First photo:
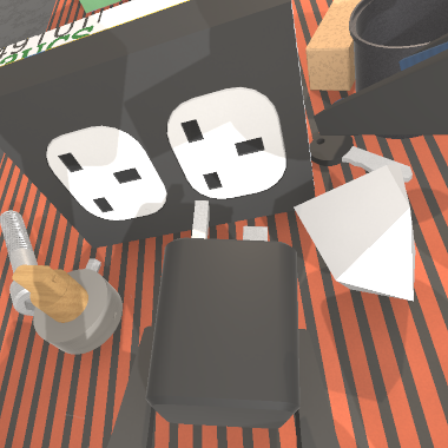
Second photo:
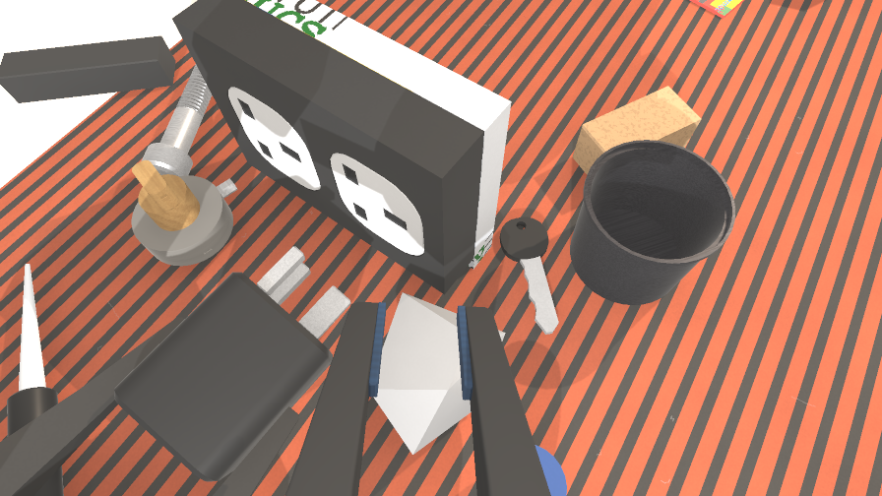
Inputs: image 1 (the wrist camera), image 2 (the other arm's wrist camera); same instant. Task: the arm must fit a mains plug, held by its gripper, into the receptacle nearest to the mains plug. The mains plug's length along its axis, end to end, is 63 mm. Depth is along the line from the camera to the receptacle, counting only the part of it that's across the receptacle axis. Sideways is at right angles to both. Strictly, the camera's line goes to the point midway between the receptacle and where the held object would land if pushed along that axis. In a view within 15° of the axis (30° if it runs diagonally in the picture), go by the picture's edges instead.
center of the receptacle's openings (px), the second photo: (377, 208)
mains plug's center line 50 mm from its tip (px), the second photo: (209, 400)
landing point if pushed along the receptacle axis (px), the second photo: (379, 220)
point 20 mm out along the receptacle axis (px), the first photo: (228, 193)

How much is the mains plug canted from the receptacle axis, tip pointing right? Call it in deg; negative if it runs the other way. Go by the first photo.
1.9

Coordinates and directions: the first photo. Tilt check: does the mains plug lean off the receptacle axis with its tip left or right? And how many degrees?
right, 1.9 degrees
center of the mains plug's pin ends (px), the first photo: (232, 228)
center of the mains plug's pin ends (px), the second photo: (325, 278)
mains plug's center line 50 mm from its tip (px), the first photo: (225, 373)

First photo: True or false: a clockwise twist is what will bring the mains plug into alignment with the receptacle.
False

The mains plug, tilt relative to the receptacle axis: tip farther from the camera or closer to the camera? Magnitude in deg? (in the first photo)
closer, 5.7 degrees

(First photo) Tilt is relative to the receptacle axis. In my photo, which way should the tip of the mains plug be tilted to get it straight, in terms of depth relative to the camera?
Away from the camera
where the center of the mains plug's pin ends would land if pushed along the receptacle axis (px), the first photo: (233, 170)
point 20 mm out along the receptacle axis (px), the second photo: (337, 251)

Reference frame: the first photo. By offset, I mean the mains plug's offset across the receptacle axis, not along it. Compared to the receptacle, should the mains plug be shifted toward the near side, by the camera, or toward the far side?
Toward the near side, 8 mm.

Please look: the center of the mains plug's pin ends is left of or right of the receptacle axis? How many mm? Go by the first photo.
right, 2 mm
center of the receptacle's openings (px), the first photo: (228, 151)

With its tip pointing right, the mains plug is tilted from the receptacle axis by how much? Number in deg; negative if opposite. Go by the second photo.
0.9
